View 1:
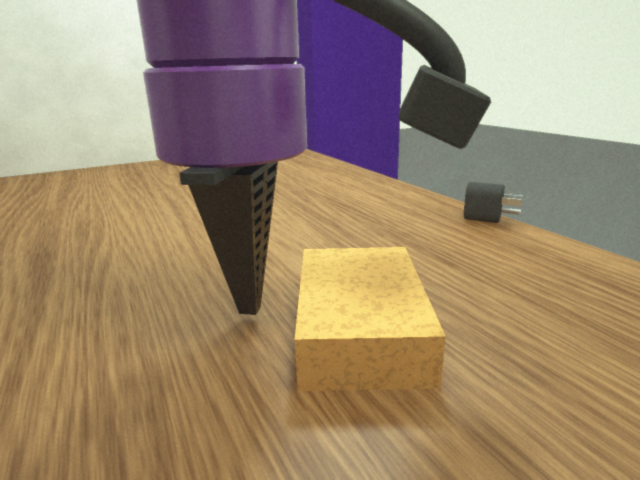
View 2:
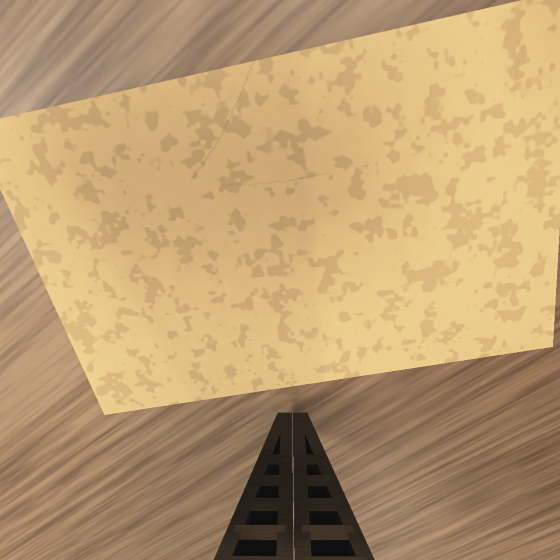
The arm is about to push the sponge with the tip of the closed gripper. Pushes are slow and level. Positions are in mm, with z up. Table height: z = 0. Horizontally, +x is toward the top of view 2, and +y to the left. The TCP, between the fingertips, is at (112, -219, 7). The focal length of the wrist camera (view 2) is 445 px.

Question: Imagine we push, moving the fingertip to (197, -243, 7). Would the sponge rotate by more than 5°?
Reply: Yes

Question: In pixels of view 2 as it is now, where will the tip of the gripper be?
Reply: (403, 147)

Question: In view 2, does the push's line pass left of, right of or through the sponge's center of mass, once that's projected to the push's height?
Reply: Right of it

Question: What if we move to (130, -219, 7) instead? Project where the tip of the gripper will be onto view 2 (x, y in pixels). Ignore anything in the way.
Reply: (293, 380)

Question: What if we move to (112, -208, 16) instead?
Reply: (256, 447)
